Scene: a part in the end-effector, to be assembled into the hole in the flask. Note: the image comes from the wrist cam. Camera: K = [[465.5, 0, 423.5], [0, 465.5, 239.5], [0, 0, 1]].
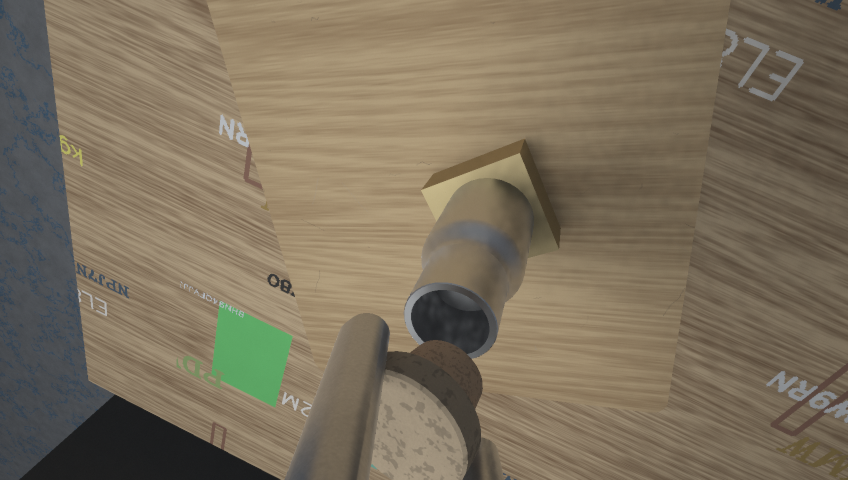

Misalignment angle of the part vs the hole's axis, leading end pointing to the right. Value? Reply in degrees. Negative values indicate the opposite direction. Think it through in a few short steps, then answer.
Leading end at [446, 374]
30 mm back along its center line: [401, 431]
If it were straight, that would be at [422, 446]
The difference has a component of 24.3 px to the left
At about 3.36 px/mm, that's 24.3 / 3.36 = 7.2 mm
Its tail end leans asin(7.2 / 30) = 14° that way, so its leading end points to the right
So: 14

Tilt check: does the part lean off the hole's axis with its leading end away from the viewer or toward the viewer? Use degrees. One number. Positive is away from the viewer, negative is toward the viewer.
2

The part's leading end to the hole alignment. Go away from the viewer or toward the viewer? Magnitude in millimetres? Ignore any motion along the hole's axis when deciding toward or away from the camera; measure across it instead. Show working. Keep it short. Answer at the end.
Leading end at [446, 374], hole at [449, 323]
Gap along the axis ≈ 24.0 mm
Pushed straight in, it lands at [460, 331]
Its miss has a component of 3.4 px away from the viewer
Scale that way ≈ 1.93 px/mm
Offset = 3.4 / 1.93 = 1.8 mm
So: toward, 1.8 mm

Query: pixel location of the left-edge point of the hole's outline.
[411, 309]

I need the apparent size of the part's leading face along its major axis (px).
80 px

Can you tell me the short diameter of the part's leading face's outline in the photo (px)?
56 px

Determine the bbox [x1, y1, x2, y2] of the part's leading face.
[412, 340, 482, 408]

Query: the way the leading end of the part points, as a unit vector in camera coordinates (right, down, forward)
[0.49, -0.34, 0.80]

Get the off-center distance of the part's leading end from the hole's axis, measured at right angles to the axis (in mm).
5.6 mm
